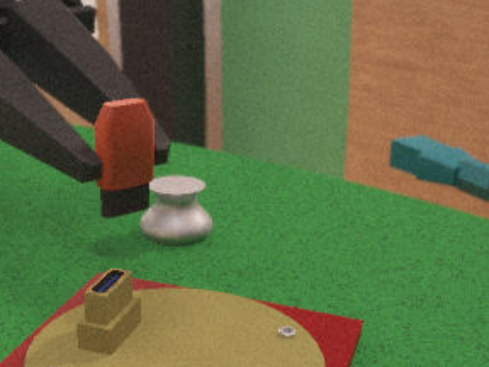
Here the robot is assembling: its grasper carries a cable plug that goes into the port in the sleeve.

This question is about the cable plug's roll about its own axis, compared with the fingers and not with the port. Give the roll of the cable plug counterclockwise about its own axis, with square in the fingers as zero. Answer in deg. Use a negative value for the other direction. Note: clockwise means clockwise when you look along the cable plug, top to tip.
3

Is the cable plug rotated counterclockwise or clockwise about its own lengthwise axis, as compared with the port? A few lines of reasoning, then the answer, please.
Across its tip, its midline runs from (102, 217) to (147, 206)
Matched to the port, that would run from (114, 220) to (135, 203)
So it's rolled about 31° clockwise
=> Clockwise

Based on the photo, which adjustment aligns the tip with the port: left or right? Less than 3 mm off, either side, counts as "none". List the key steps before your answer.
Tip at (125, 211), port at (108, 281)
Gap along the axis ≈ 21.9 mm
Pushed straight in, it lands at (127, 278)
Its miss has a component of 19.6 px right
Scale that way ≈ 3.26 px/mm
Offset = 19.6 / 3.26 = 6.0 mm
=> Left

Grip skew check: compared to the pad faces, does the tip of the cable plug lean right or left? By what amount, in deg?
2° left

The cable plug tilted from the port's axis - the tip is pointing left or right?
Left

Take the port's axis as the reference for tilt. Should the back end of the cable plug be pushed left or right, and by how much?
Left, 2°

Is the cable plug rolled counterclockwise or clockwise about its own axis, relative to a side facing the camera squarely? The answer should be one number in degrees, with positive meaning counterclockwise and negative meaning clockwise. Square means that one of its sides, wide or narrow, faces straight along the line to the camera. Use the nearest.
35
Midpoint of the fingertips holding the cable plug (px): (129, 164)
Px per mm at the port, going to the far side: 1.4
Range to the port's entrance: 23.9 cm
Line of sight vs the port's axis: 64°
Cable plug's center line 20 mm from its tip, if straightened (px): (122, 147)
